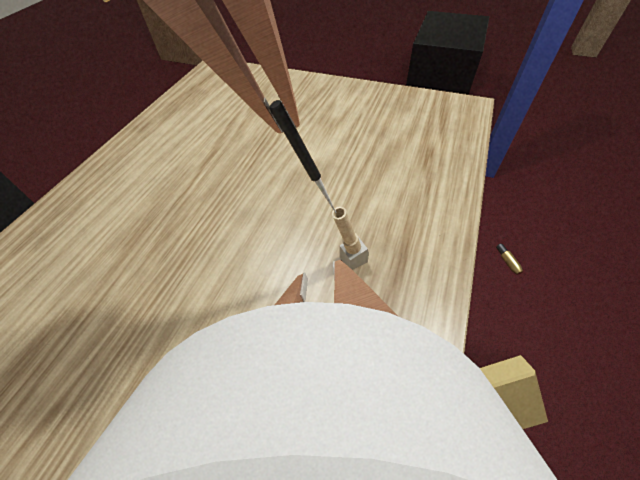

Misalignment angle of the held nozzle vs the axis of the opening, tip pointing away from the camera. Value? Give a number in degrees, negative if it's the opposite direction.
-4
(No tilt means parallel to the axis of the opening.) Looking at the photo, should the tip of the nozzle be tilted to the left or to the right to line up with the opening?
To the left.
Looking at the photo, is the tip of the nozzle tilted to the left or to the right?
To the right.
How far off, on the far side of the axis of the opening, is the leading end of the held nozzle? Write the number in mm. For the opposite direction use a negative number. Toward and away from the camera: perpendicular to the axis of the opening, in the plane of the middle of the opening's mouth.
-0.2
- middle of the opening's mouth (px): (339,212)
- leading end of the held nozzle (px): (335,212)
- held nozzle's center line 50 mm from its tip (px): (317,180)
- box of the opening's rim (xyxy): [333, 208, 344, 217]
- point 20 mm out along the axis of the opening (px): (334,201)
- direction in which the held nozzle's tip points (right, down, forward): [0.35, 0.50, 0.79]
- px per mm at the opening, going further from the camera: 0.8
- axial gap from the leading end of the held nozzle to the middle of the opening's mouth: 2.8 mm
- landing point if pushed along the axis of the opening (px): (336,214)
